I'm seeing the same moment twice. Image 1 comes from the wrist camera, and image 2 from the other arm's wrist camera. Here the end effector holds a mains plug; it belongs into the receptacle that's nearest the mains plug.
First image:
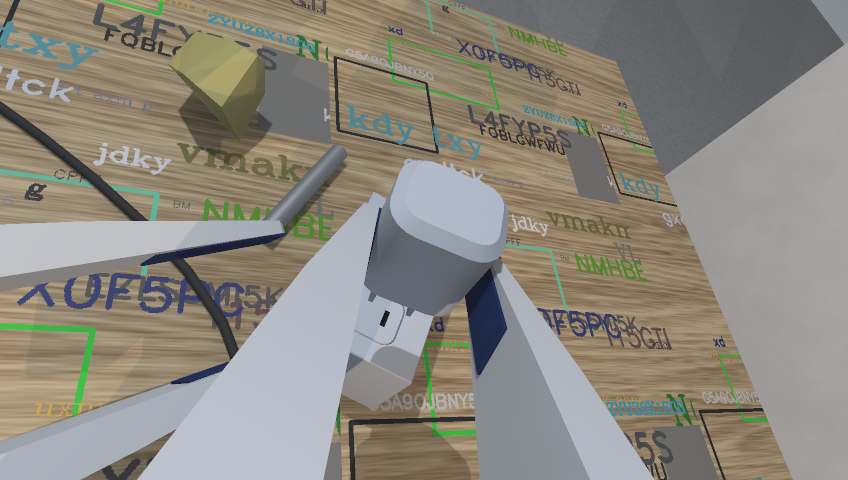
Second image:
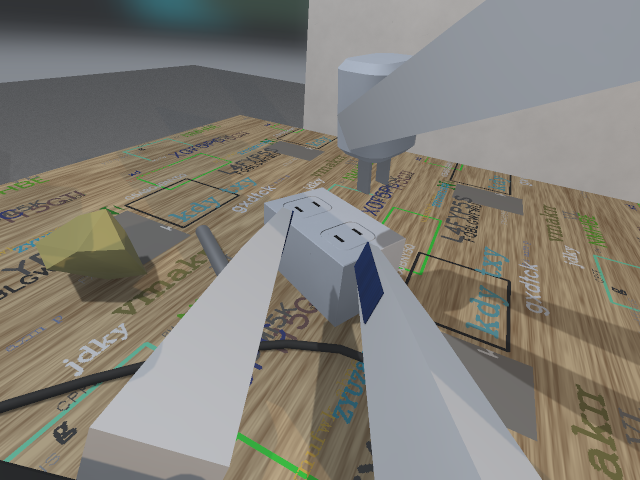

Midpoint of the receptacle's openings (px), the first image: [370, 310]
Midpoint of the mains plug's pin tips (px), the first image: [391, 301]
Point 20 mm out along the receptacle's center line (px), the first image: [390, 289]
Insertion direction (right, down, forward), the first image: [-0.43, 0.48, 0.76]
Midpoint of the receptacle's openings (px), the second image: [348, 235]
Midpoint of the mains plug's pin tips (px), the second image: [372, 187]
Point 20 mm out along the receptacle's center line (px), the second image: [353, 201]
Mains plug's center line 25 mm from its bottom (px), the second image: [377, 132]
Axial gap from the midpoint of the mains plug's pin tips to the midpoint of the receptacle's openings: 32.3 mm
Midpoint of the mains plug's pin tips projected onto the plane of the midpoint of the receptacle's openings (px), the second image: [362, 246]
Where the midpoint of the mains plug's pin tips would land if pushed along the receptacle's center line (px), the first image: [357, 335]
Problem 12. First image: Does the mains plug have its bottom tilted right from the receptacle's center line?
Yes
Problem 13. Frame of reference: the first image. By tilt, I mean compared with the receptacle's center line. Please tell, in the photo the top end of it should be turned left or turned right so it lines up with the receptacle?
right
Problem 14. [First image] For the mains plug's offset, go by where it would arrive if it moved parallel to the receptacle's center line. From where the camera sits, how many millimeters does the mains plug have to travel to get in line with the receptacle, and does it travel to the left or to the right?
4.5 mm, to the right
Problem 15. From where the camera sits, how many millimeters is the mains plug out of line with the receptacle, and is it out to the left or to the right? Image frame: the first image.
4.5 mm, to the left
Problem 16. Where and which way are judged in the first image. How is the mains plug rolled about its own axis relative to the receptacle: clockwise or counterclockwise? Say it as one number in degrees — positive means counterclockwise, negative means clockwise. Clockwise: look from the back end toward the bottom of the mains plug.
5
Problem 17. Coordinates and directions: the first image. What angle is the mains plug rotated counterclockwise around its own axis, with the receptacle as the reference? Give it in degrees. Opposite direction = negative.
5
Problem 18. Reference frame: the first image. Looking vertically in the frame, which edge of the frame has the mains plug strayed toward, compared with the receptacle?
The bottom edge
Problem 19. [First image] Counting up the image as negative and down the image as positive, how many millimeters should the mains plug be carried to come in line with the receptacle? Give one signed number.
-10.8 mm
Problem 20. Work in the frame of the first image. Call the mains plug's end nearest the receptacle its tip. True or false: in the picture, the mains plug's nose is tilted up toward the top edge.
False
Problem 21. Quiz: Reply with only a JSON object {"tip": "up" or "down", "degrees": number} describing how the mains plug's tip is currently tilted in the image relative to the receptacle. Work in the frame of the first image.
{"tip": "down", "degrees": 3}
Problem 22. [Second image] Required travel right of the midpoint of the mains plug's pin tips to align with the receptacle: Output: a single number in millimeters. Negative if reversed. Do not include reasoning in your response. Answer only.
-8.1
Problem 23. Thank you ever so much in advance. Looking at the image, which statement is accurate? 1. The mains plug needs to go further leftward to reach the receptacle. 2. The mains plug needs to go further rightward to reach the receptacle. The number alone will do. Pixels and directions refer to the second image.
1
